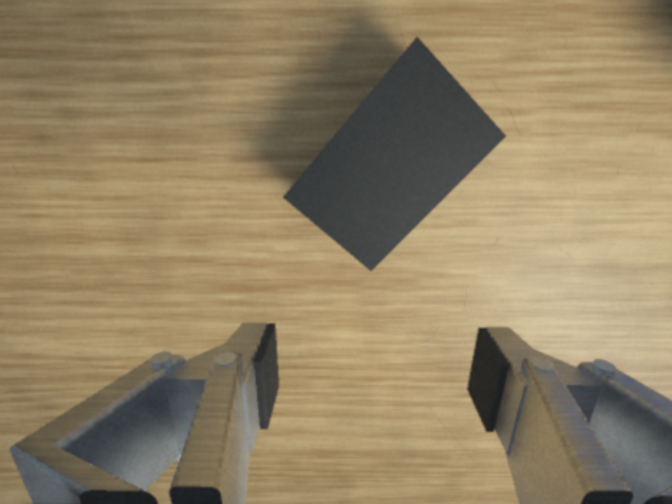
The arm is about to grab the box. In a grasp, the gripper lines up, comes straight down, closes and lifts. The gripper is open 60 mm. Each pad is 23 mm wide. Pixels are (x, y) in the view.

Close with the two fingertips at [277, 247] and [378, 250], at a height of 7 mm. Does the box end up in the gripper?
No
